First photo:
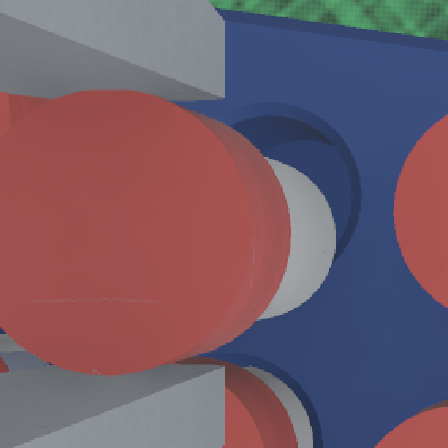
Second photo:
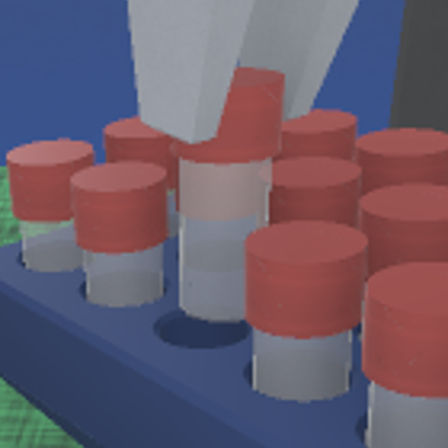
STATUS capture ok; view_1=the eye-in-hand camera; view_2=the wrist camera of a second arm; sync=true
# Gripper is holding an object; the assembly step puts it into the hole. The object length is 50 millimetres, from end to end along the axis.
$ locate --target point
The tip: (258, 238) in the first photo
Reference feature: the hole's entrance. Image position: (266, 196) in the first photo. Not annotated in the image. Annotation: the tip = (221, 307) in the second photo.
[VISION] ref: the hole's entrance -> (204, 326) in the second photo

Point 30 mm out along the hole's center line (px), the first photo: (196, 164)
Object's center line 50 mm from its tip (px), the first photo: (109, 231)
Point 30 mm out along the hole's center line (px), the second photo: (201, 196)
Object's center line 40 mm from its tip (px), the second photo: (226, 128)
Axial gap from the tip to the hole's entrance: 2.7 mm
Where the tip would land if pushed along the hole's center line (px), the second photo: (221, 318)
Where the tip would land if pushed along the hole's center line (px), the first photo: (263, 240)
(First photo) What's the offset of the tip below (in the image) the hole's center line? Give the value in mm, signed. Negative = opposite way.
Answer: +5.3
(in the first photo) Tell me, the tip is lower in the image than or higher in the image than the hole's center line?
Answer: Lower
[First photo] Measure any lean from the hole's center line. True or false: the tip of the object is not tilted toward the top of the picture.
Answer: False
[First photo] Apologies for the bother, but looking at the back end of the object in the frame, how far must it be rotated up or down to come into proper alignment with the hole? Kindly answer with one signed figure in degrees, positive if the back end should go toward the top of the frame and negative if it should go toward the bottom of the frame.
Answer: +3°
